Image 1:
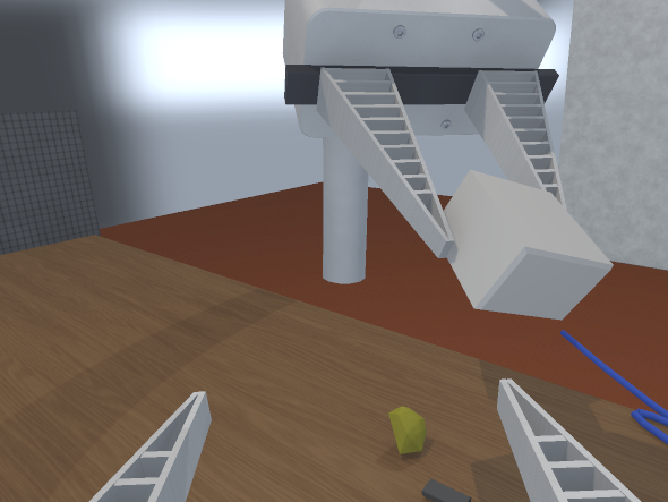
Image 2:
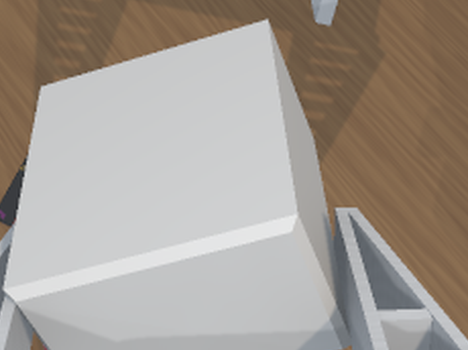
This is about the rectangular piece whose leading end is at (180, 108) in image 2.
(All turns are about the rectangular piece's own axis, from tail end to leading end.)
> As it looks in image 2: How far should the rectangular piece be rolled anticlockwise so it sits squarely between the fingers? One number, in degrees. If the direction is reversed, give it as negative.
-18
